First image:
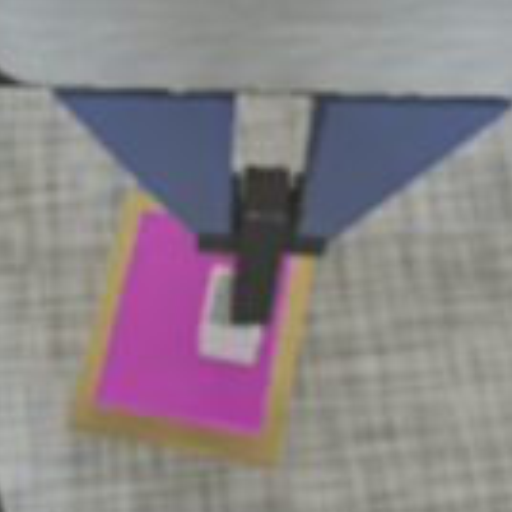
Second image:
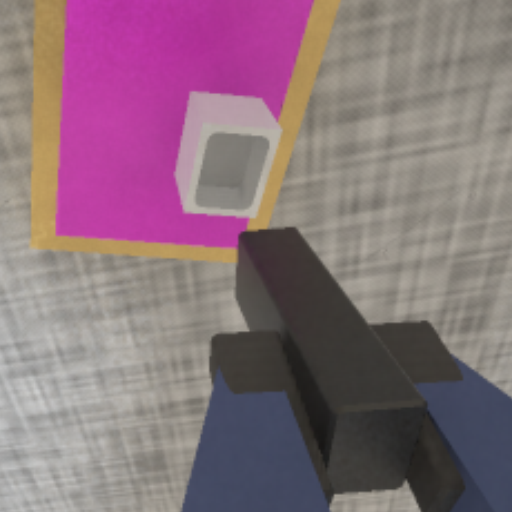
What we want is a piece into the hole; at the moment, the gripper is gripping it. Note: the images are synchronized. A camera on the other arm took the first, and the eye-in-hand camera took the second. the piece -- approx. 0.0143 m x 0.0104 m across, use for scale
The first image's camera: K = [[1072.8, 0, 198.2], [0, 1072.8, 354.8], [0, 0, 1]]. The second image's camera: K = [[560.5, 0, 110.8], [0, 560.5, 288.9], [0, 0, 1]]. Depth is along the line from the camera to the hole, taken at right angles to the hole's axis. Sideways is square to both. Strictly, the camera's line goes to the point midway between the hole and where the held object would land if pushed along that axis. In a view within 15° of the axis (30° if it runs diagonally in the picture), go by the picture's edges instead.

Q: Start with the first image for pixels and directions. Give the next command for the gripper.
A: Swing the piece's rear end 7° closer to the camera, pivoting on its tip. Turn it 10° clockwise, as seen from its rear end. Move the piece 0.0039 m left and 0.0087 m farther from the camera. Then push it straight in.
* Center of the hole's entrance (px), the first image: (235, 301)
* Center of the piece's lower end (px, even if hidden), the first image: (250, 302)
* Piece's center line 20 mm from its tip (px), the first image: (257, 254)
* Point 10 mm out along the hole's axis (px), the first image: (236, 284)
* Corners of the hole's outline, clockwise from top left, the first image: (218, 271), (262, 279), (251, 332), (207, 323)
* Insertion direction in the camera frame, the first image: [-0.01, 0.40, 0.92]
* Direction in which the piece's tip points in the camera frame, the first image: [-0.04, 0.50, 0.86]
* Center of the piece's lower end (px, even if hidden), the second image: (264, 264)
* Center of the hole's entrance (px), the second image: (230, 173)
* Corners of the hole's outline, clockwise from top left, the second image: (209, 131), (272, 137), (250, 211), (192, 206)
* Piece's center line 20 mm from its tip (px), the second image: (302, 329)
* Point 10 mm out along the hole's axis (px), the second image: (241, 198)
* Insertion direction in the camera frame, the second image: [-0.02, -0.62, 0.78]
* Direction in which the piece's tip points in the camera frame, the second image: [-0.04, -0.52, 0.85]
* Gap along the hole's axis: 0.0179 m
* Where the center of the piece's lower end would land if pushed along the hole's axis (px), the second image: (243, 212)
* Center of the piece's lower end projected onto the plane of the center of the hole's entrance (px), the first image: (246, 332)
